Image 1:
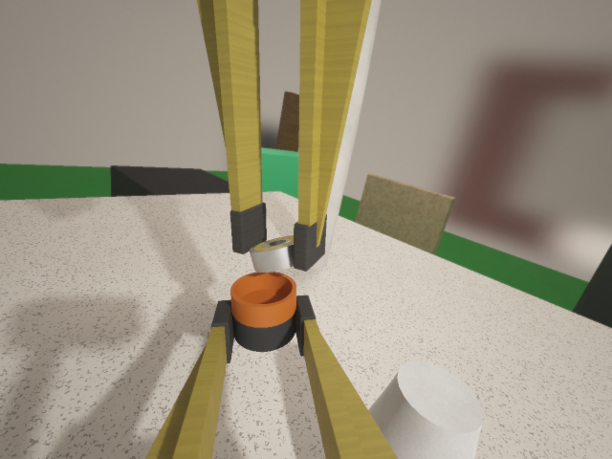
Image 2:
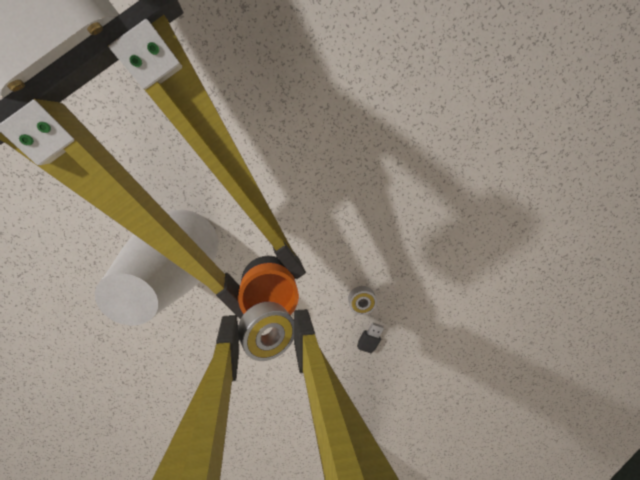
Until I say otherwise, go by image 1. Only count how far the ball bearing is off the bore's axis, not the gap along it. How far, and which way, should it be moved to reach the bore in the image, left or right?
8.0 mm left

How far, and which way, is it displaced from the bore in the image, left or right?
8.0 mm right

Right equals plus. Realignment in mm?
-8.0 mm

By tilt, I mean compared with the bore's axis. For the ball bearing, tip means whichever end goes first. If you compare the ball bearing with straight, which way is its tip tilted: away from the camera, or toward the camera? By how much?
Toward the camera, 13 degrees

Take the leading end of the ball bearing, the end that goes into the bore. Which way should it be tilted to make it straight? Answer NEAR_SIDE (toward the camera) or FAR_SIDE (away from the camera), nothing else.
FAR_SIDE

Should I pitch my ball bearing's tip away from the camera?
Yes.

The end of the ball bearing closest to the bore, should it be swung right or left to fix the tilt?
It should be swung left.

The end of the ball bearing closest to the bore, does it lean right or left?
It leans right.

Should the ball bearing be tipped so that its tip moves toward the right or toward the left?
Its tip should move toward the left.

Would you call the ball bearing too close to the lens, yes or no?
No

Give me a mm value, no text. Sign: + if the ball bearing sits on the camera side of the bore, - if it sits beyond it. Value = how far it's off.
-6.7
